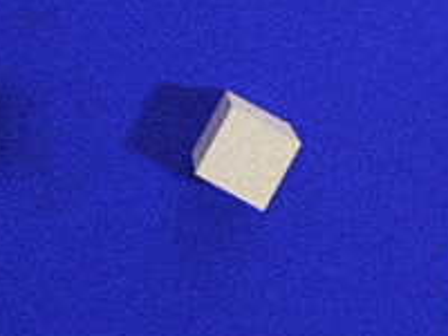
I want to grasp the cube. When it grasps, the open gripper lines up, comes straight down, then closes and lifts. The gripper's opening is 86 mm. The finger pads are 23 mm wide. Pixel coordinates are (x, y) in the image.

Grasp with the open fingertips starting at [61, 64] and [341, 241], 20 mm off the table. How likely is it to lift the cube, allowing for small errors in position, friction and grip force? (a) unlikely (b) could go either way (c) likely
b
